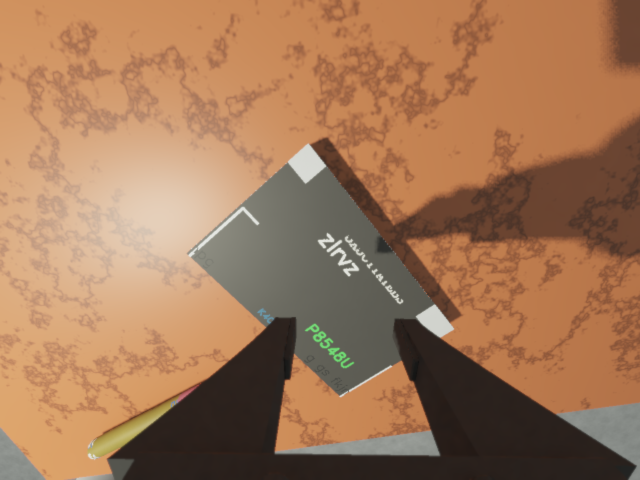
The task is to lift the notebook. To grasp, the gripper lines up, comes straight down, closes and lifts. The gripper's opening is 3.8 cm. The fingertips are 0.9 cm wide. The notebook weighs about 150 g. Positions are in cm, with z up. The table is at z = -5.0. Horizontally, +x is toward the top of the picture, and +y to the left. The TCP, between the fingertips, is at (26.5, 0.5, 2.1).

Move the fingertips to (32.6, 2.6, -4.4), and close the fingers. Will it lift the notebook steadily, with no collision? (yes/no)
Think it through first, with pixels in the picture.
Open fingertips: (266, 159) and (334, 160)
Their height above the table: 0.6 cm
Way in: clear.
The fingers overlap it by 0.7 cm from their tips.
They meet a corner or a slope.
That's too steep for friction to hold.
Answer: no

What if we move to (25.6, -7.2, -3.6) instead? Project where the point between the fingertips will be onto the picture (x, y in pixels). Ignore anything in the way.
(460, 279)

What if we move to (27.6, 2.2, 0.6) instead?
(303, 281)

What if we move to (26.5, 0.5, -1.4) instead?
(338, 283)

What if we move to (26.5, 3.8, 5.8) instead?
(227, 422)

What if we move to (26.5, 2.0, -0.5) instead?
(310, 293)

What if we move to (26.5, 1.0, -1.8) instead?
(329, 279)

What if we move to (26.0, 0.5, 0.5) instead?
(341, 312)
